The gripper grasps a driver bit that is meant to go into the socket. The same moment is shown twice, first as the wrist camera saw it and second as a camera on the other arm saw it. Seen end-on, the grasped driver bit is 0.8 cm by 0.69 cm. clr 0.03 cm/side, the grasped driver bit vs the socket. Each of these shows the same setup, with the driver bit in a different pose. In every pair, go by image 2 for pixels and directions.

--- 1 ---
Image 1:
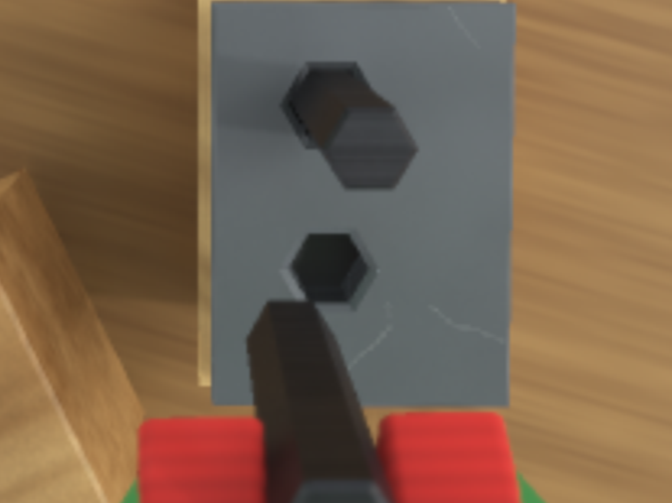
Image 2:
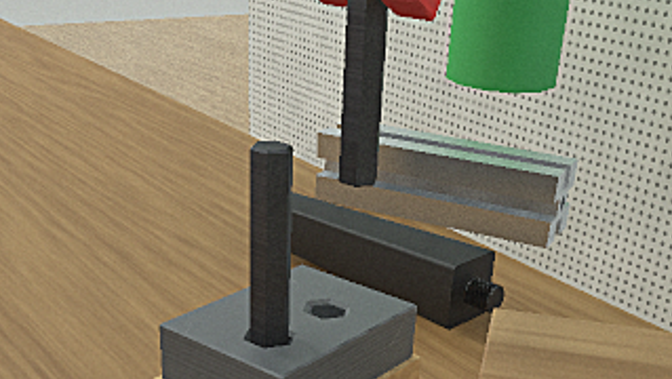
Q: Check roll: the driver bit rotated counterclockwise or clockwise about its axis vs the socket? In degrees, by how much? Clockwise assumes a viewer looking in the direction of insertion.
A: Counterclockwise, 1 degree
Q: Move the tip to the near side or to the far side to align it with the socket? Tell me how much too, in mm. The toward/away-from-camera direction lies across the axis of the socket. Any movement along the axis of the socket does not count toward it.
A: Far side, 3.5 mm
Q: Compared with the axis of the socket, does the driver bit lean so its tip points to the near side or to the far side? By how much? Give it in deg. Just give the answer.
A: 0 degrees
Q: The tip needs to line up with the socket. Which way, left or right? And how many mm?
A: Left, 4.8 mm
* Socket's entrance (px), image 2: [326, 308]
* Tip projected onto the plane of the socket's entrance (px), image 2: [349, 316]
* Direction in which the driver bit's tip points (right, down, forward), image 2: [-0.05, 0.85, 0.52]

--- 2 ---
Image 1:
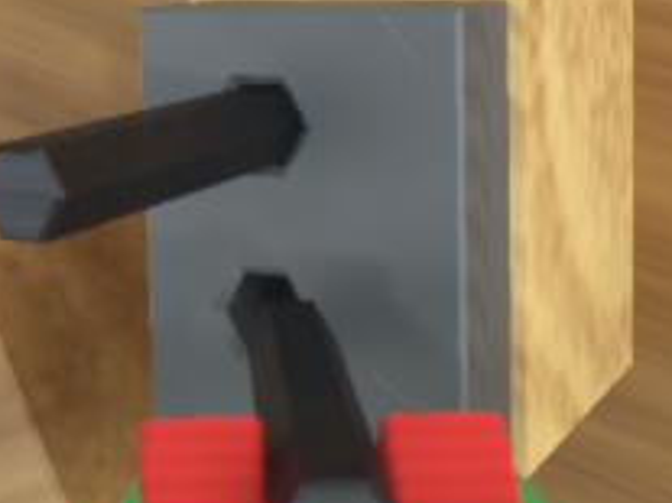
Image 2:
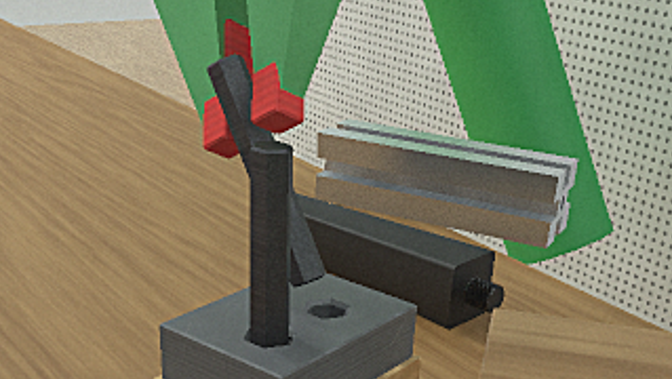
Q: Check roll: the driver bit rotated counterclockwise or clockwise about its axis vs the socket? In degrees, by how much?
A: 0 degrees
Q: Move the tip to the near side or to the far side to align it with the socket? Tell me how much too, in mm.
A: Near side, 3.4 mm
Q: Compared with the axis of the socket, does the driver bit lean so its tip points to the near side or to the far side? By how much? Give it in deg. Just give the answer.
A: Near side, 18 degrees
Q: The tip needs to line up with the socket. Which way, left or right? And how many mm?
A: Right, 3.8 mm
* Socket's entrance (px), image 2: [326, 308]
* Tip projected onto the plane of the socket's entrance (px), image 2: [309, 300]
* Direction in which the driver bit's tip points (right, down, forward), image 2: [0.36, 0.91, 0.22]

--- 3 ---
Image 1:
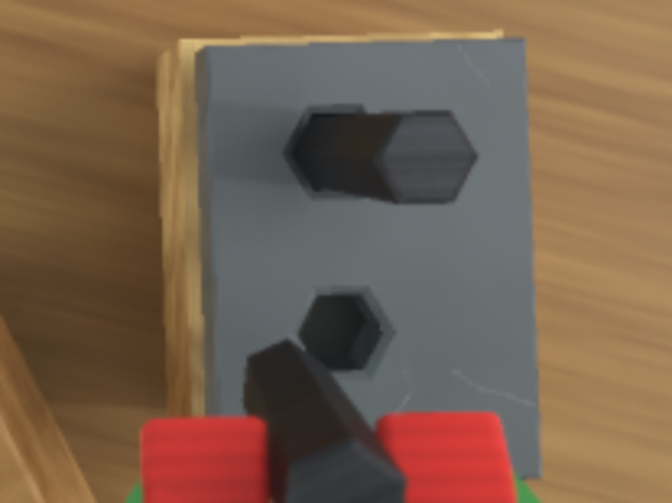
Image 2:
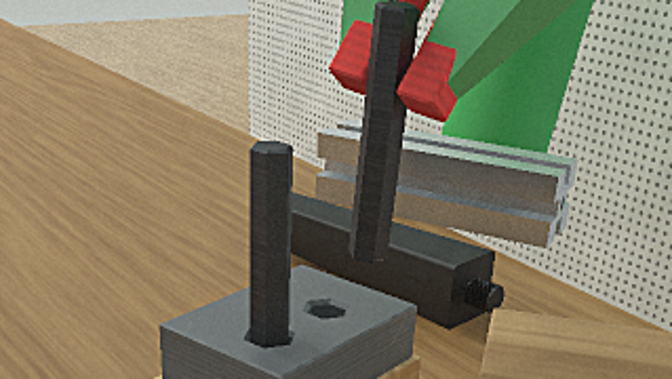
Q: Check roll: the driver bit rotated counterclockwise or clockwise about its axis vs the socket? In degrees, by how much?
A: Counterclockwise, 22 degrees
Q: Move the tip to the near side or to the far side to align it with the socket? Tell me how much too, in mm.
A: Far side, 2.9 mm
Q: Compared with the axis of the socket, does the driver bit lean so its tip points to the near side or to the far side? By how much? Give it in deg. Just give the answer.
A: Far side, 3 degrees
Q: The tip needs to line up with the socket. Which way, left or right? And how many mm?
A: Left, 7.7 mm
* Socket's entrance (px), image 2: [326, 308]
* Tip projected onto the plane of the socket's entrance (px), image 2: [363, 316]
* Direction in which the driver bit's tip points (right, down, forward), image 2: [-0.09, 0.82, 0.56]

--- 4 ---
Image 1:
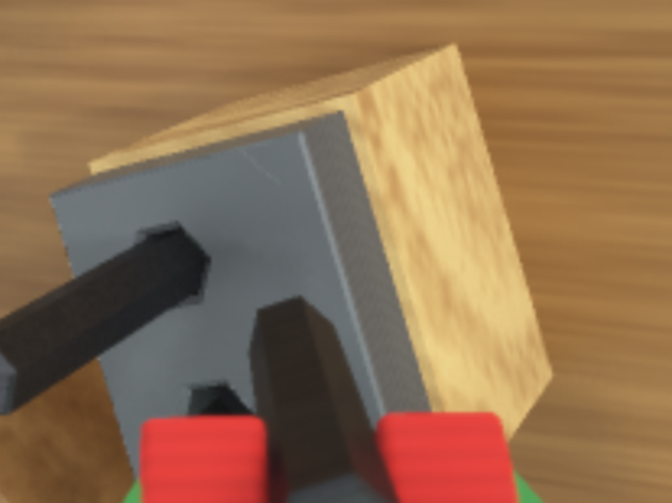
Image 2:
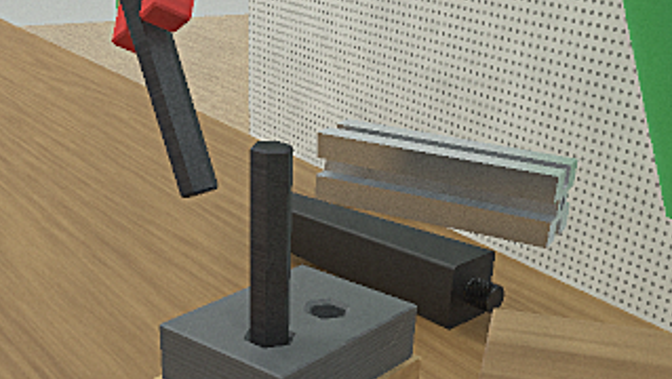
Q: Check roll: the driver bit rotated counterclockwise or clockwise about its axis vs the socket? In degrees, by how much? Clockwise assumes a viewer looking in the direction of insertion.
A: Counterclockwise, 1 degree
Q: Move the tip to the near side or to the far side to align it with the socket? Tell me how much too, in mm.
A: Near side, 5.5 mm
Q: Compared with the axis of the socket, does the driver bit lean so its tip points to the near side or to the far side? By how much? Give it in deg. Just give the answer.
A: Near side, 20 degrees
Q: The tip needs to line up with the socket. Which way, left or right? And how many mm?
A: Right, 25.9 mm
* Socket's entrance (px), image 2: [326, 308]
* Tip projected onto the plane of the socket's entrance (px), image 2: [203, 295]
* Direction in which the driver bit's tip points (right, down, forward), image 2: [0.27, 0.94, 0.21]

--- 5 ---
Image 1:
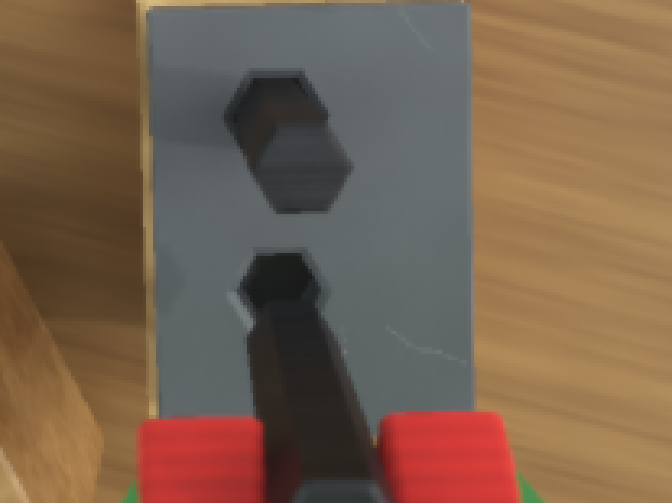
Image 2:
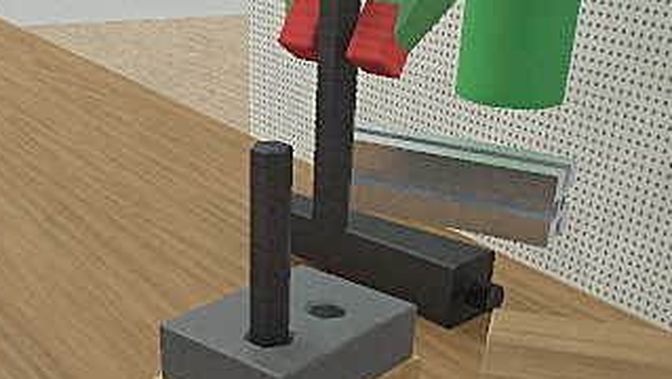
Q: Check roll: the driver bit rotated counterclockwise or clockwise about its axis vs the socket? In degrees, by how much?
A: 0 degrees
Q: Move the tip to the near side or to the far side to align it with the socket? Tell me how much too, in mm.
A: 0.0 mm
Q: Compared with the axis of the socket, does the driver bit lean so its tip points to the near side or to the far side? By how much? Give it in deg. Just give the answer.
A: 0 degrees
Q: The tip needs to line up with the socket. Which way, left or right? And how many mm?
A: 0.0 mm
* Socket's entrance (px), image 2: [326, 308]
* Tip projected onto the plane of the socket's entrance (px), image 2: [326, 308]
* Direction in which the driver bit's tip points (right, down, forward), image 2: [-0.05, 0.85, 0.52]

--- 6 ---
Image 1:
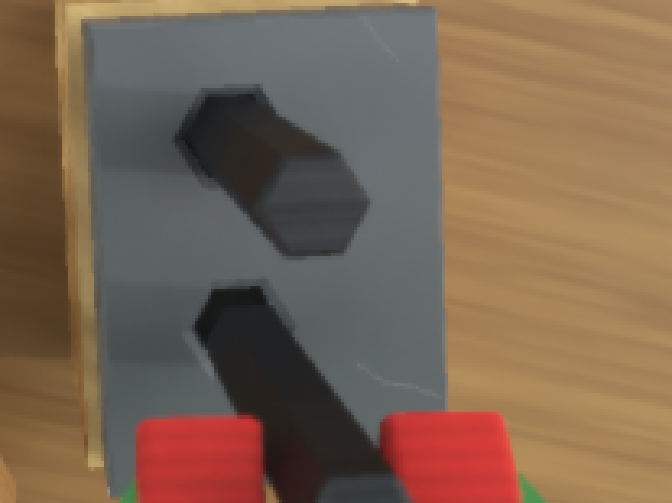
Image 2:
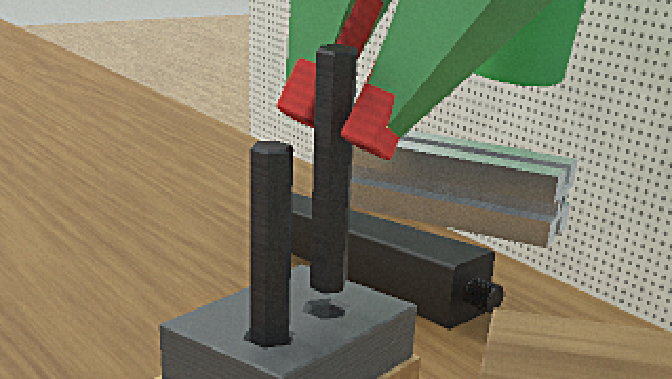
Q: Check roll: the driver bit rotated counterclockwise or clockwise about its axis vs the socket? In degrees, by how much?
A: Clockwise, 1 degree
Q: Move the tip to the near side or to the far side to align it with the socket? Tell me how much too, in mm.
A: 0.0 mm
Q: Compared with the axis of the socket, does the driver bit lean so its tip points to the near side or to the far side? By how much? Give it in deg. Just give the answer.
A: Far side, 1 degree
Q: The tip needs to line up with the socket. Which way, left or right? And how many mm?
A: 0.0 mm
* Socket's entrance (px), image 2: [326, 308]
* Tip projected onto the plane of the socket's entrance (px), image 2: [326, 308]
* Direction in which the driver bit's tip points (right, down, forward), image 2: [-0.04, 0.84, 0.54]
